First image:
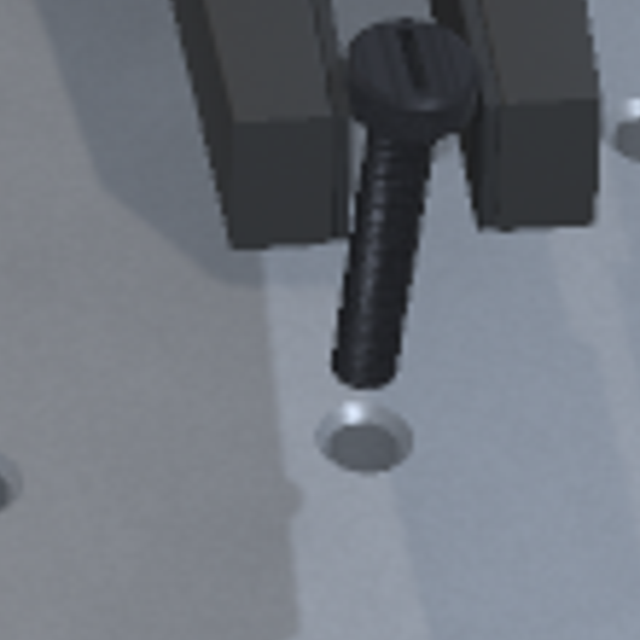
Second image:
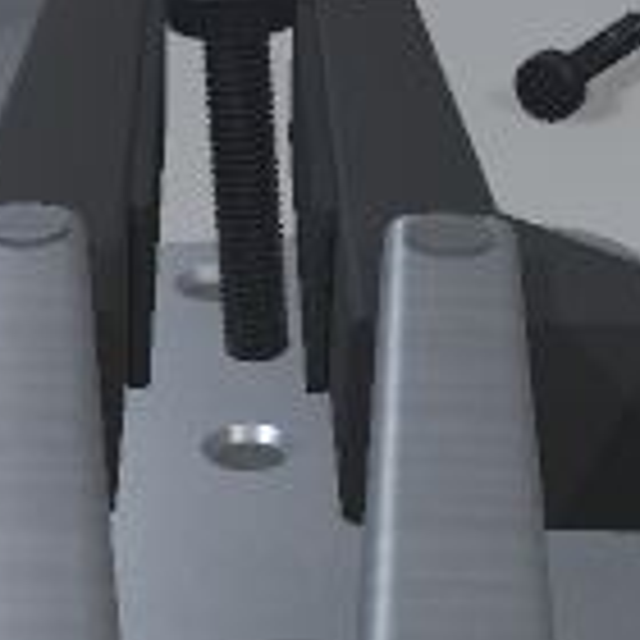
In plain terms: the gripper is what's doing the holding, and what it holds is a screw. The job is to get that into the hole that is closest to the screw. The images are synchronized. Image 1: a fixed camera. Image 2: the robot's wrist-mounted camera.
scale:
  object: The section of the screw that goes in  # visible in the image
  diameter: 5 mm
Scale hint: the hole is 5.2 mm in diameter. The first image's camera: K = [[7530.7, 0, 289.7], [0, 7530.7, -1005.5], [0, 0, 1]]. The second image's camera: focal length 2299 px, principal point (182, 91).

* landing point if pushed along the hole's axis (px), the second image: (258, 440)
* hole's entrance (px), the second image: (248, 447)
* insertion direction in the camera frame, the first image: [-0.07, 0.83, 0.55]
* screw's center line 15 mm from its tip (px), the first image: (388, 214)
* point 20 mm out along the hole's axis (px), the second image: (244, 205)
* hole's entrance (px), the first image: (364, 438)
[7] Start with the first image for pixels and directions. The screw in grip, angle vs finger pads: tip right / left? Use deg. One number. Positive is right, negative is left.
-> -5.3
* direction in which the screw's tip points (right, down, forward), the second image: [0.07, 0.93, 0.35]
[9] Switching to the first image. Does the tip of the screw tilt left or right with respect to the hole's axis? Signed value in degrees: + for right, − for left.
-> -2.7
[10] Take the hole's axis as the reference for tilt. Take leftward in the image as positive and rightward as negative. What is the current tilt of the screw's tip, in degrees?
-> 2.7°
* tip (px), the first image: (363, 368)
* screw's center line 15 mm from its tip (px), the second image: (244, 163)
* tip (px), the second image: (257, 348)
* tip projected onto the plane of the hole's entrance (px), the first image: (355, 448)
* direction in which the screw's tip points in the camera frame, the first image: [-0.11, 0.83, 0.55]
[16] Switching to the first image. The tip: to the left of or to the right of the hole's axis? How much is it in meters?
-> 0.001 m left
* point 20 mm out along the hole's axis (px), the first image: (384, 234)
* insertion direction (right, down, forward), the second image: [0.03, 0.93, 0.36]
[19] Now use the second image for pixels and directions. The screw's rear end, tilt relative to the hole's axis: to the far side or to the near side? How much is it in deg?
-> 0.2° to the far side
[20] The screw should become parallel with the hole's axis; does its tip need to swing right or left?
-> left
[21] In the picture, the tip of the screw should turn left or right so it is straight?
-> left
